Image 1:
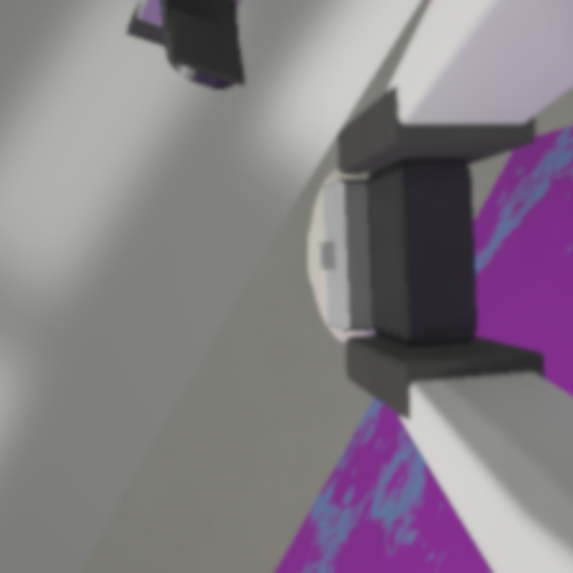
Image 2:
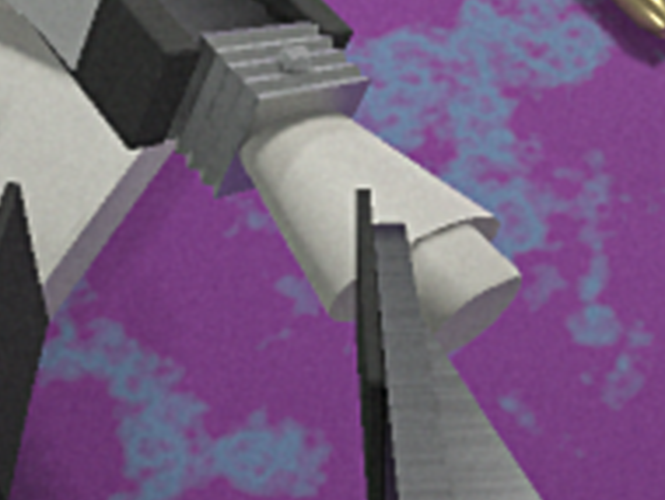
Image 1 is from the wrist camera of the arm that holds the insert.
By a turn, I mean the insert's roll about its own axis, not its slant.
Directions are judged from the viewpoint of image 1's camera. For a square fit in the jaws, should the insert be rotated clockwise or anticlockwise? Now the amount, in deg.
0°
